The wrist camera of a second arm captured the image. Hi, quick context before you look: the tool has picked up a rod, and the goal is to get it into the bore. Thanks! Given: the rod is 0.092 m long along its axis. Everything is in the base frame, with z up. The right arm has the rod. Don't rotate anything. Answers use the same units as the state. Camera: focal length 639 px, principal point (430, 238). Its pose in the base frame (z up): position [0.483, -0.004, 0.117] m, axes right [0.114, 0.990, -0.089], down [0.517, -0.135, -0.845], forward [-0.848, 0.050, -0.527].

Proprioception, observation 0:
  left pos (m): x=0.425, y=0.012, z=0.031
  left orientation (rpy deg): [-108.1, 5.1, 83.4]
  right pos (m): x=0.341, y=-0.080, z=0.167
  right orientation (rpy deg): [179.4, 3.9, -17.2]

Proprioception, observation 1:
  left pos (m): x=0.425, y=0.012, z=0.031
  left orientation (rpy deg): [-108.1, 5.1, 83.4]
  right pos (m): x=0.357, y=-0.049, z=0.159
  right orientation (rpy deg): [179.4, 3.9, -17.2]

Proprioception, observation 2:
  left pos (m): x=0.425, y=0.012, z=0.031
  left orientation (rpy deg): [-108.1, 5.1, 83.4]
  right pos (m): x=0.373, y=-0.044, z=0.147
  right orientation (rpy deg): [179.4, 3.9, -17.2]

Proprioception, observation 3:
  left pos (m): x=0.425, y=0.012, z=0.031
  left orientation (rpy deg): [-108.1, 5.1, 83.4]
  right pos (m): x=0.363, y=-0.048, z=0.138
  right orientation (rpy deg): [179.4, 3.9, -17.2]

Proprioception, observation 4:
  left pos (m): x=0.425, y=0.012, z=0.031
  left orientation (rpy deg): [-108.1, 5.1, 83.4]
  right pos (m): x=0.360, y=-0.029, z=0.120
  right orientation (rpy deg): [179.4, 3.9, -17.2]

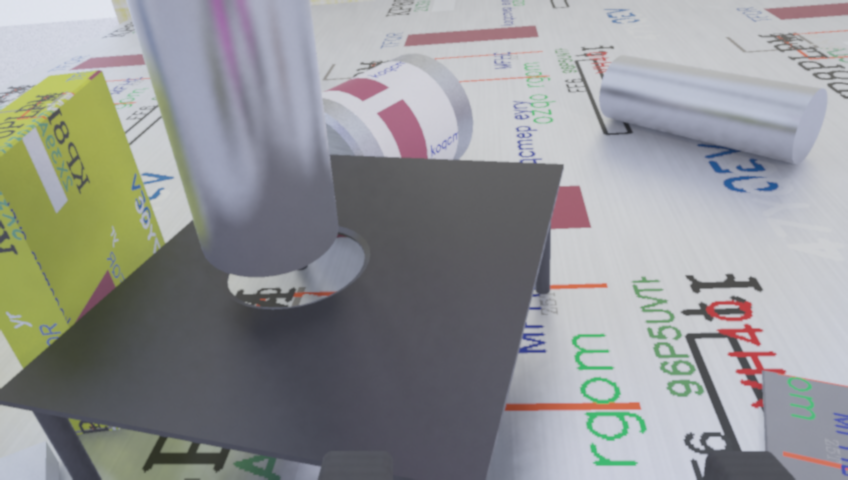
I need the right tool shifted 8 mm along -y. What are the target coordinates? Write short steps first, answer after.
Now at x=0.360, y=-0.029, z=0.120
Move by x=0.000, y=-0.008, z=0.000
x: 0.360 + 0.000 = 0.360
y: -0.029 - 0.008 = -0.037
z: 0.120 + 0.000 = 0.120
=> x=0.360, y=-0.037, z=0.120

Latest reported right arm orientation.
[179.4, 3.9, -17.2]
